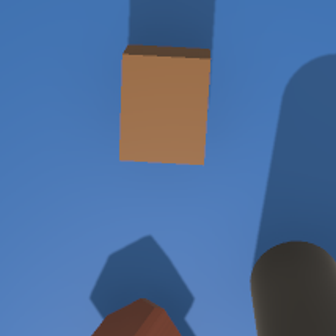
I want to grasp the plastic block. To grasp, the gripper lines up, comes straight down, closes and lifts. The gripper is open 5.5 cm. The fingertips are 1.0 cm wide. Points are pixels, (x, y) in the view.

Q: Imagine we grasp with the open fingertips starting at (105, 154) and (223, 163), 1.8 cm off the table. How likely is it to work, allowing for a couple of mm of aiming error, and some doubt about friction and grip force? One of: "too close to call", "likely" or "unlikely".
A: too close to call
